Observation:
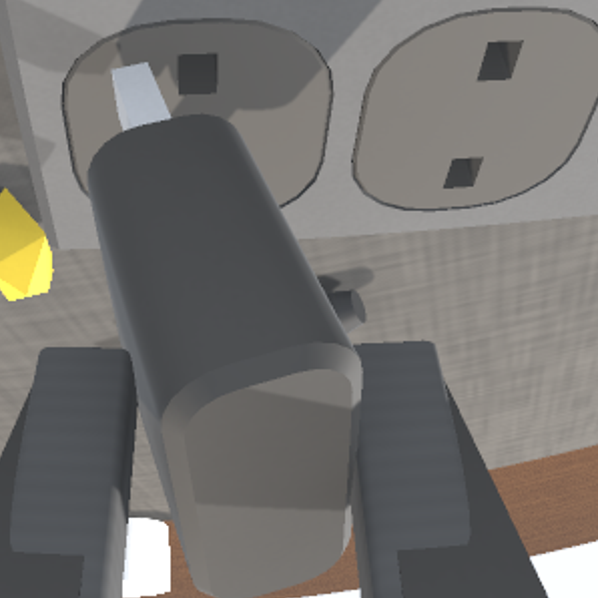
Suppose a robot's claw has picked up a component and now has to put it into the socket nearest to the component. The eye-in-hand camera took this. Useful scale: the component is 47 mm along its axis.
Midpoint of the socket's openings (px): (198, 135)
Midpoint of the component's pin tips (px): (143, 164)
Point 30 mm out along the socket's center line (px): (213, 363)
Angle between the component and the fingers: 17°
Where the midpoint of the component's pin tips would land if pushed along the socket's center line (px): (142, 132)

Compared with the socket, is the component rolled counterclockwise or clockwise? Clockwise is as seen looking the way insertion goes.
Counterclockwise

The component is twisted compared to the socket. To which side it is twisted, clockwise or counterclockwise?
Counterclockwise

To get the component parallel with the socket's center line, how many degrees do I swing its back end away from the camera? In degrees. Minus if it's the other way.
+15

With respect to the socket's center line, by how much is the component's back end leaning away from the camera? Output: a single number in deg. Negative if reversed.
-15

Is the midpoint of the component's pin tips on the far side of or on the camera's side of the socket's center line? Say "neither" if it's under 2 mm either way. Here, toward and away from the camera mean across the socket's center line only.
neither

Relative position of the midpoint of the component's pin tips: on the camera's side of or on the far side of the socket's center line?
Camera's side

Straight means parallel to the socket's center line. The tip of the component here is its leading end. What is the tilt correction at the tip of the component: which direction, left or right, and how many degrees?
Right, 13°
